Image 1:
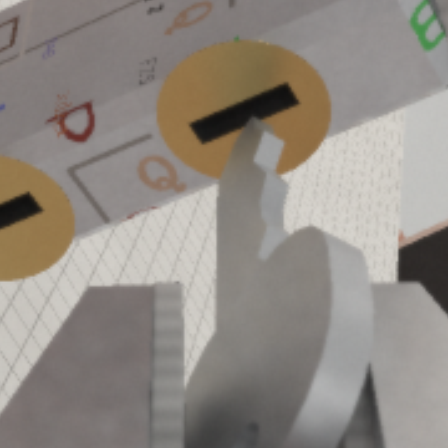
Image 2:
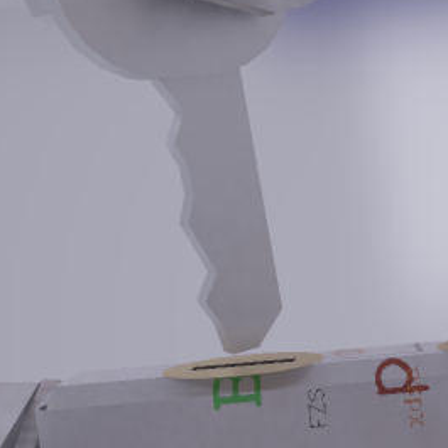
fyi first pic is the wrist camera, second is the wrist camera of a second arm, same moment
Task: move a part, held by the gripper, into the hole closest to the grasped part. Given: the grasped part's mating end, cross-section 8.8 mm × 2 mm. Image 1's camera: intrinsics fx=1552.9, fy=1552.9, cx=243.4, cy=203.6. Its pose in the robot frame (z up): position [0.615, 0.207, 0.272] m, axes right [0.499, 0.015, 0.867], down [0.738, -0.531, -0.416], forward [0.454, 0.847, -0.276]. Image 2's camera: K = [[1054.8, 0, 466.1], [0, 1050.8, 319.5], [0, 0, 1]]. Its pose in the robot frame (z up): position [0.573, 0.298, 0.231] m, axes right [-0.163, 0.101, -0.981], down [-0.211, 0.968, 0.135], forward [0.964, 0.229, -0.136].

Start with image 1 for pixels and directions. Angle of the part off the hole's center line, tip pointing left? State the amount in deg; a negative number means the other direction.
0
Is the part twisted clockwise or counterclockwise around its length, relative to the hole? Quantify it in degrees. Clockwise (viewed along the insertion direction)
32° counterclockwise
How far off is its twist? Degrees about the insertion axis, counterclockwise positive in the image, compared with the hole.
+32
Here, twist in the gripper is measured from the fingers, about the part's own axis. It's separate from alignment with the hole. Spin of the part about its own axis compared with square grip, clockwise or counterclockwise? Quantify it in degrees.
30° clockwise
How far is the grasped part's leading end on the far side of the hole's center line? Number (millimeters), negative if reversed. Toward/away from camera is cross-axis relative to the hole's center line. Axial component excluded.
1.1
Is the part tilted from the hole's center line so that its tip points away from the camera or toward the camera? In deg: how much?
9° away
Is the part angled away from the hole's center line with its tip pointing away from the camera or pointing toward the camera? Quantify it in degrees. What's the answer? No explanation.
9° away
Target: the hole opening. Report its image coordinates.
(243, 113)
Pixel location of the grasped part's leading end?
(254, 133)
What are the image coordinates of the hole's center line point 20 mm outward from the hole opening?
(245, 272)
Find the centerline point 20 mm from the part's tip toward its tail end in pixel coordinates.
(257, 262)
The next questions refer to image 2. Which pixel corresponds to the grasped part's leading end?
(241, 349)
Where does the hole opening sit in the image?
(244, 364)
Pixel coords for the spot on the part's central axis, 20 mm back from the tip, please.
(201, 135)
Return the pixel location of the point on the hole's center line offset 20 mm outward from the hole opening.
(222, 147)
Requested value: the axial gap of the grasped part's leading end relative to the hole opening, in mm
1.3
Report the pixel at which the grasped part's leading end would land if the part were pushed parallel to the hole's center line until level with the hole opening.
(243, 362)
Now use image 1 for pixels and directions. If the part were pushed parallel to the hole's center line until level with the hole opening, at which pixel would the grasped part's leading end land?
(253, 124)
